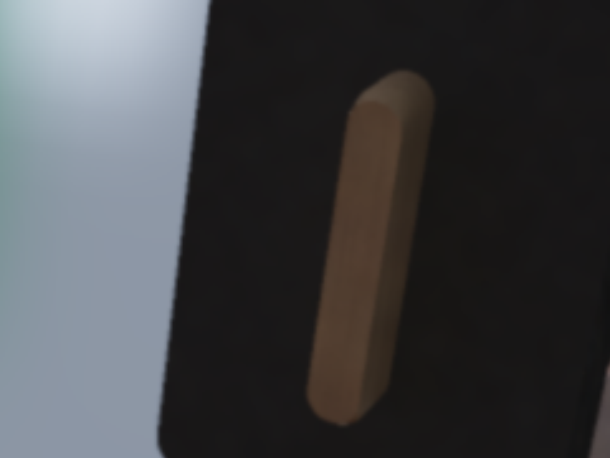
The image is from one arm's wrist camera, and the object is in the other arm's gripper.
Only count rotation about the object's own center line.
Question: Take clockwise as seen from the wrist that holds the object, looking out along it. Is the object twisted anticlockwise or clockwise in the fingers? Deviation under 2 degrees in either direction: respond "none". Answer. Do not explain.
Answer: clockwise
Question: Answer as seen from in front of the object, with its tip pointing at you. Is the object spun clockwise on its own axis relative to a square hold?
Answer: no
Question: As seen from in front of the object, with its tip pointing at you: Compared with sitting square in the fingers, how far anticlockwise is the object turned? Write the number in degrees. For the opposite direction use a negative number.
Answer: 9
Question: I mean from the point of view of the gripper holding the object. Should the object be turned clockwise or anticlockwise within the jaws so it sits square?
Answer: anticlockwise
